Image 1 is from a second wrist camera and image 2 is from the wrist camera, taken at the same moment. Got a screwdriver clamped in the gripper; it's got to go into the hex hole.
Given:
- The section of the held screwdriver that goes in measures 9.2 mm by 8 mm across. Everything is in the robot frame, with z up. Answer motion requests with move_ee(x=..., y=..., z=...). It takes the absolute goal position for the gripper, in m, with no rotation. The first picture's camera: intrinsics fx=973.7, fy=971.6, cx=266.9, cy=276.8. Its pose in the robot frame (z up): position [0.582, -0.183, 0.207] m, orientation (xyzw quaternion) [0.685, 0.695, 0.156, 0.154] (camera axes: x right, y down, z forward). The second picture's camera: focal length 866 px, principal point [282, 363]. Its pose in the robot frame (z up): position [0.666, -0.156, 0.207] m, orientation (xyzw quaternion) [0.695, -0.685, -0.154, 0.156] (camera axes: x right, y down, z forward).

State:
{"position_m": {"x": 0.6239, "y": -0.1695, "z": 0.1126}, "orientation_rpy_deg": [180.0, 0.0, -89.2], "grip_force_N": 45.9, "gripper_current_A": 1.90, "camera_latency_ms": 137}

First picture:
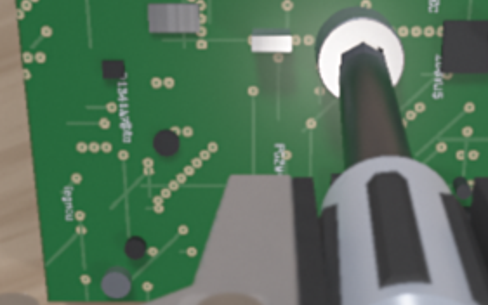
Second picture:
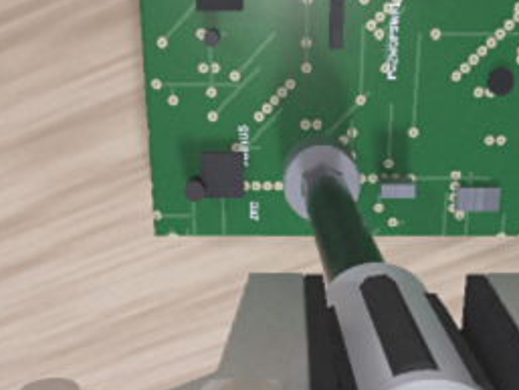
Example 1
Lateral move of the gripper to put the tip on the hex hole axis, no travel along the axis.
move_ee(x=0.6239, y=-0.1694, z=0.1126)
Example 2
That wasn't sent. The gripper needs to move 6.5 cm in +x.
move_ee(x=0.6889, y=-0.1695, z=0.1126)
